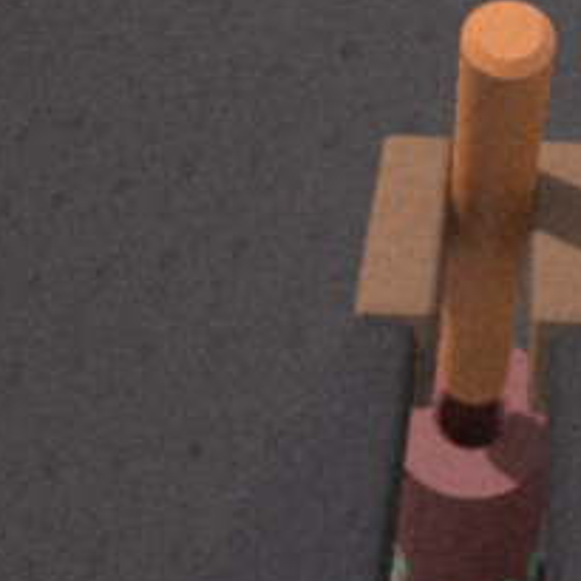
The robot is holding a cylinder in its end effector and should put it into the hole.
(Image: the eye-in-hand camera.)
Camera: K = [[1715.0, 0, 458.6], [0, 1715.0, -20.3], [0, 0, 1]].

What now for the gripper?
It's lined up and straight, so push it straight in.
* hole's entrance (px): (472, 414)
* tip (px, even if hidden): (473, 376)
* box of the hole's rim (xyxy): [438, 382, 506, 446]
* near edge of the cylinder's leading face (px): (472, 398)
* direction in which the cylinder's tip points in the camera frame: [-0.04, 0.59, 0.80]
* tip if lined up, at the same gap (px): (473, 377)
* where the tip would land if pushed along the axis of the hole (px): (471, 412)
